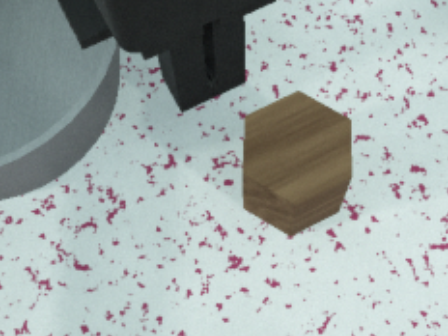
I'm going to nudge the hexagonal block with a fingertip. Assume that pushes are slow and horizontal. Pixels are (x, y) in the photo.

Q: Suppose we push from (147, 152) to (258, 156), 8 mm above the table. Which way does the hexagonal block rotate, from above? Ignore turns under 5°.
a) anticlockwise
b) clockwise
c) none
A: b
